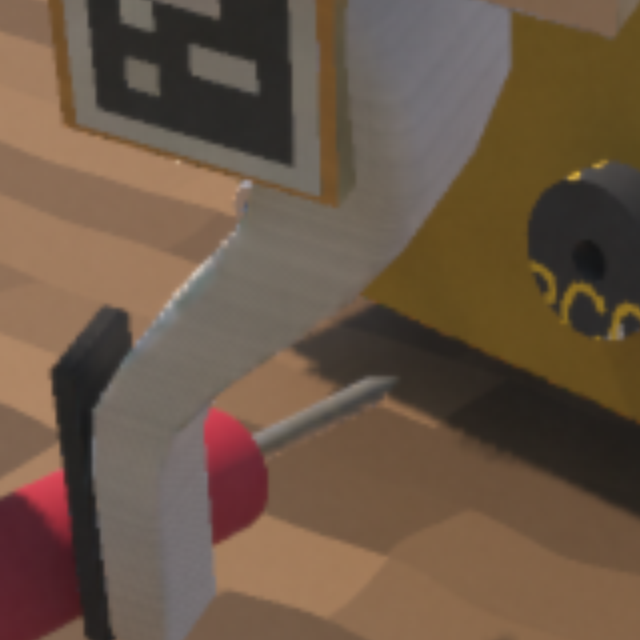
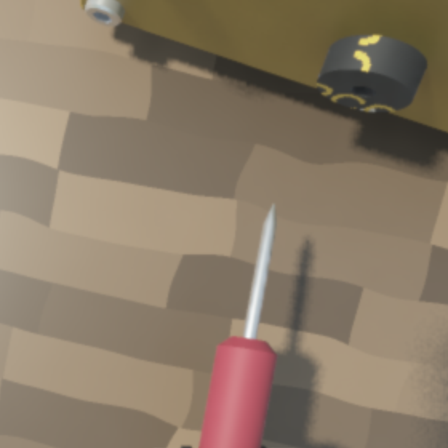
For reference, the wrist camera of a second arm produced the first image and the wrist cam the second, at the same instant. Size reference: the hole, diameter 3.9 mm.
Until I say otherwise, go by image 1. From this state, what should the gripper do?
Tilt the held part's rear end 12 degrees to the far side, pivoting on its tip. Move the held part 1.8 mm toward the top of the picture and 8.1 mm to the near side. Then push it straight in.
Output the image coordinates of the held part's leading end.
(396, 379)
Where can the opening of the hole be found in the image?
(589, 261)
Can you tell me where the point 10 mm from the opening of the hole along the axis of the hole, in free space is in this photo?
(514, 297)
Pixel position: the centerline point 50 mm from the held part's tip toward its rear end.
(13, 571)
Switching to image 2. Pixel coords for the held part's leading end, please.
(273, 204)
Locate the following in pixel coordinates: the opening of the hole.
(363, 91)
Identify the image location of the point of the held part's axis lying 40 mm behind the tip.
(232, 430)
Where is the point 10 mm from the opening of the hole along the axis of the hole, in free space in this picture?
(337, 154)
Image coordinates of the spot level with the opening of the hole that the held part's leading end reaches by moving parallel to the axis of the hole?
(317, 94)
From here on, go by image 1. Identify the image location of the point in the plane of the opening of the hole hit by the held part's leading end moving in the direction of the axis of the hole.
(541, 308)
